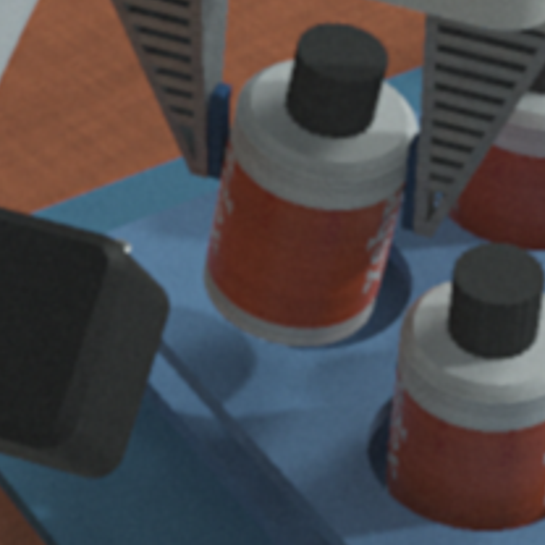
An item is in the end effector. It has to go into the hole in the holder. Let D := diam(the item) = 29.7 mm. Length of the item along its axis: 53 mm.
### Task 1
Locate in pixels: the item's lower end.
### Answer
[287, 292]
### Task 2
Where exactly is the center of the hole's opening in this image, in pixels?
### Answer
[309, 278]
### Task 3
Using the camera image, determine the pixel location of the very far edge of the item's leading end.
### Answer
[290, 242]
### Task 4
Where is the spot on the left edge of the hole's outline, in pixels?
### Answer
[205, 273]
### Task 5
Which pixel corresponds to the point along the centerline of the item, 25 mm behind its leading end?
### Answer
[312, 184]
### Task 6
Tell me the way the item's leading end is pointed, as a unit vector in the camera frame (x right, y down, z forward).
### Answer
[-0.20, 0.74, 0.64]
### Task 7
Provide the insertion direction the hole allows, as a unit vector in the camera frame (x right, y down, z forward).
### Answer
[-0.08, 0.77, 0.63]
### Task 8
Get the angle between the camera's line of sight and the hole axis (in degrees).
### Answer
48
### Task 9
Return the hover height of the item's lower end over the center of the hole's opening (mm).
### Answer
12.4
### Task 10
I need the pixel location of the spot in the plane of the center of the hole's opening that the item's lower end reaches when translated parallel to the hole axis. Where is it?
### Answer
[284, 345]
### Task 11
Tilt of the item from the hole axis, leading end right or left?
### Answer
Left
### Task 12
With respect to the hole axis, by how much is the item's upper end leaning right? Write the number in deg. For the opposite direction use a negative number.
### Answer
7
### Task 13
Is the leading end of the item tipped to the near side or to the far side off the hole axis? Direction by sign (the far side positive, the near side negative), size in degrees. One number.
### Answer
2
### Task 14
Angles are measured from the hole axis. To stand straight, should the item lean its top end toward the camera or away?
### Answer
away
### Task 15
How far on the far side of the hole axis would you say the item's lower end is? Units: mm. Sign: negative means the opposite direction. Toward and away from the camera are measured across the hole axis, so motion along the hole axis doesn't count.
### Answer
-17.8
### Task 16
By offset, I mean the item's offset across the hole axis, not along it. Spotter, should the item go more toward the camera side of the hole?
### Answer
No
